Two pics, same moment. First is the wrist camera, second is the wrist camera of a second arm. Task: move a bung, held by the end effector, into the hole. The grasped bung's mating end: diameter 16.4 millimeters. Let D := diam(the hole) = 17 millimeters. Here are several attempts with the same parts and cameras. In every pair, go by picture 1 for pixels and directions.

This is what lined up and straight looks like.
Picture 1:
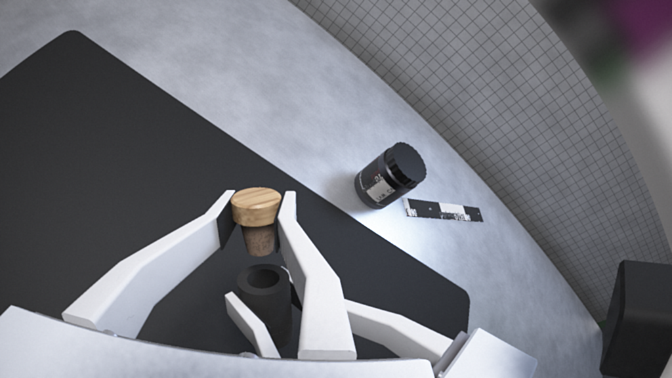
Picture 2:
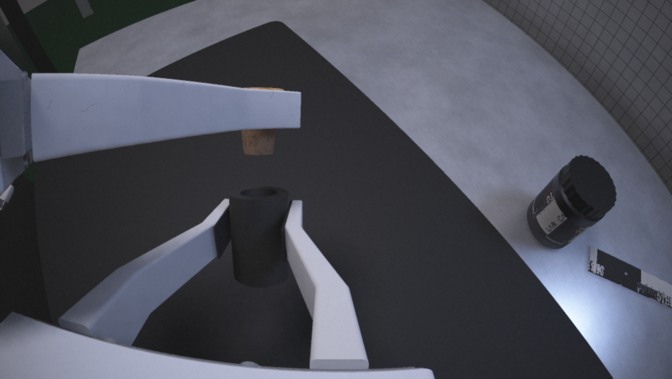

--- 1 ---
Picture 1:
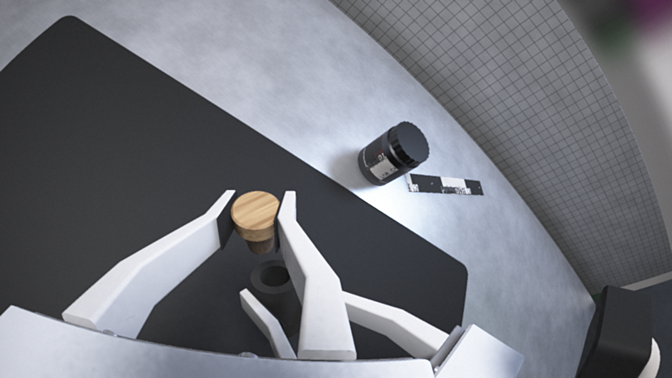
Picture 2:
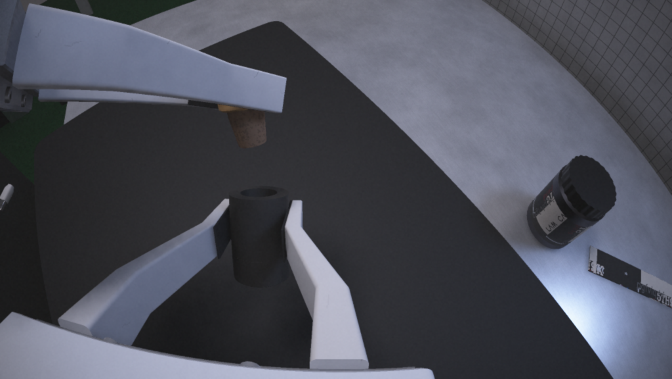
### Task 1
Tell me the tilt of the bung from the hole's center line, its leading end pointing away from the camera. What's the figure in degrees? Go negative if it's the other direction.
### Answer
+16.8

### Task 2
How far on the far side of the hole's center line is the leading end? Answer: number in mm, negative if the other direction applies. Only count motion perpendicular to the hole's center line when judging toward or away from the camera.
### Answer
+1.6

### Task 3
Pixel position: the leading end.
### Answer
[260, 244]

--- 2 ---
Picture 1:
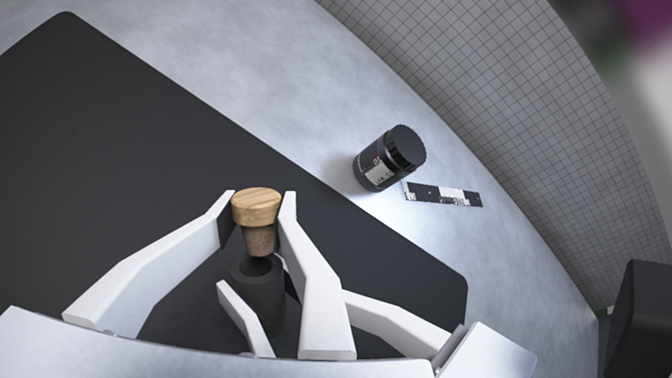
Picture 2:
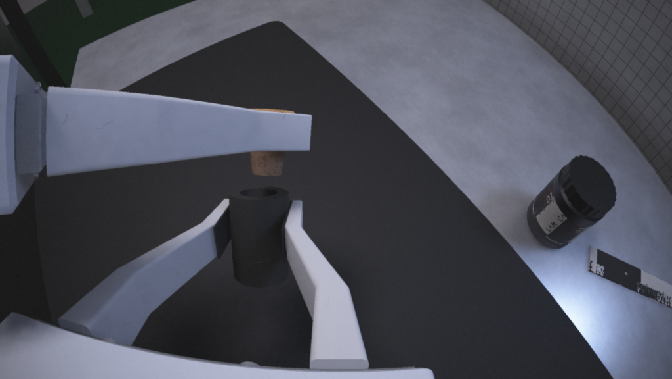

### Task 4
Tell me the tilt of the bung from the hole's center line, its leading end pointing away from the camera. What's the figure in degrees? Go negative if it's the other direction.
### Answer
-3.4

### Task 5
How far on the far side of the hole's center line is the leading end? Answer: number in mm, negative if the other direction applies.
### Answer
+2.1

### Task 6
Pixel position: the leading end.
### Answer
[260, 249]

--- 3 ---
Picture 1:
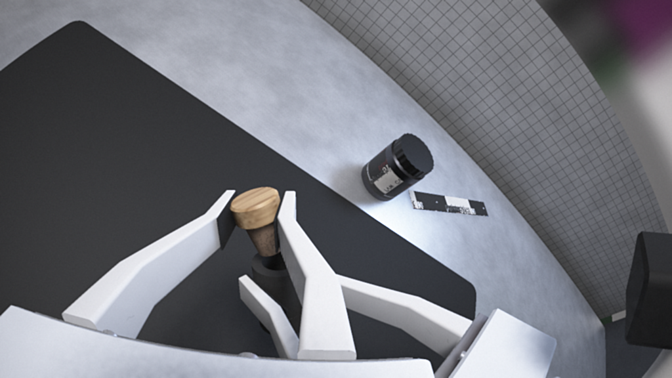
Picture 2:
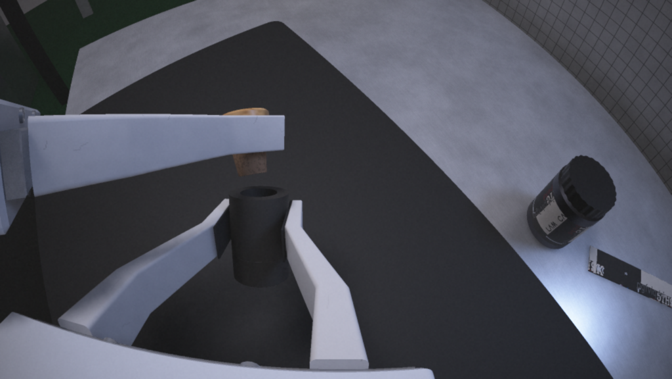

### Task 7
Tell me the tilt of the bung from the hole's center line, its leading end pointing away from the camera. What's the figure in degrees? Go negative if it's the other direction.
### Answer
0.0

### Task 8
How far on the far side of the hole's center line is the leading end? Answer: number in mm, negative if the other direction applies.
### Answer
-0.7

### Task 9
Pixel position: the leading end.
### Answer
[271, 248]

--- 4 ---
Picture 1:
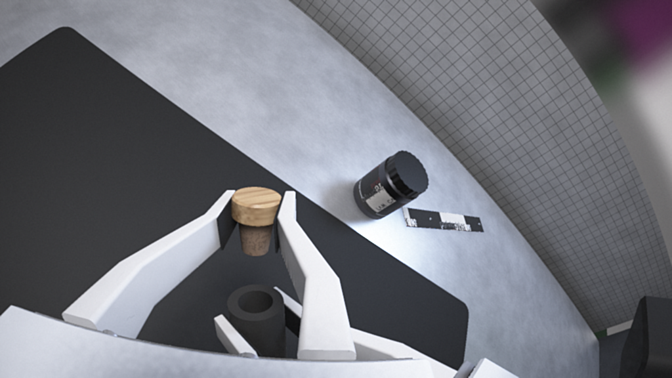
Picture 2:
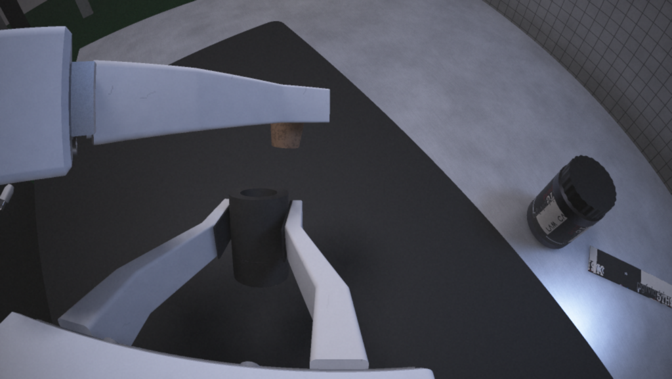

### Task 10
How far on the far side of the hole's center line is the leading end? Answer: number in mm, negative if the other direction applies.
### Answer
+15.8

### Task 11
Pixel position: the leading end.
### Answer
[255, 248]

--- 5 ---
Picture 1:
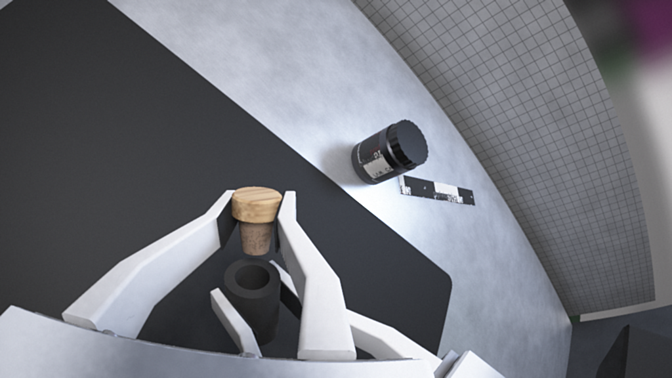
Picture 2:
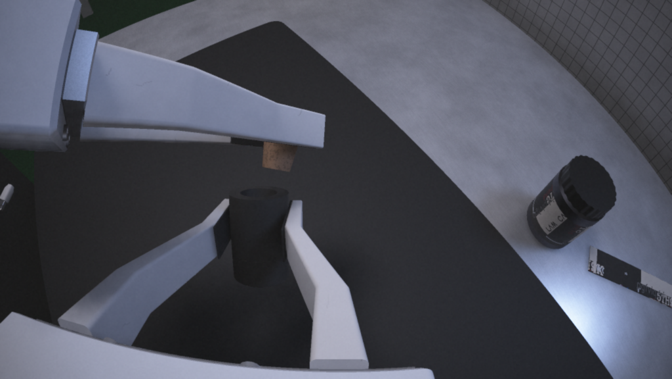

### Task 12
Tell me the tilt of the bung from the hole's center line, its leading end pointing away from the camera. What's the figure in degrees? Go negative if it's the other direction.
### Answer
-13.8

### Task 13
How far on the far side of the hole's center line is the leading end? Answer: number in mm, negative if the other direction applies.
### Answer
+9.4

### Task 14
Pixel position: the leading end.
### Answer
[255, 249]
